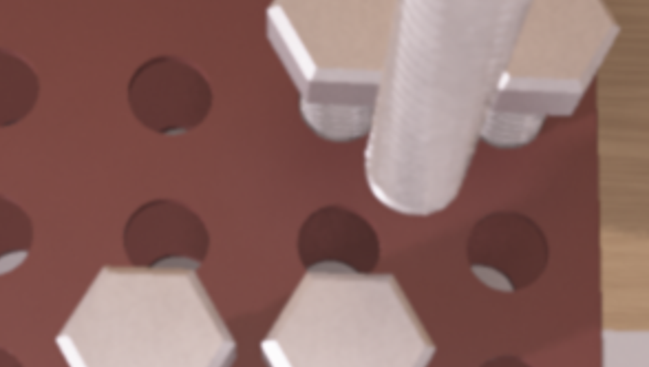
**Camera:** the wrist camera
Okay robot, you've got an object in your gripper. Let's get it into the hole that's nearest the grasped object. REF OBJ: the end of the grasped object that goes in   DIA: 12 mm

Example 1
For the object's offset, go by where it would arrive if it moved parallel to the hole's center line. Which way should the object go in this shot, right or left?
It should go left.
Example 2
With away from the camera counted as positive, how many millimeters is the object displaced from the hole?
-1.8 mm
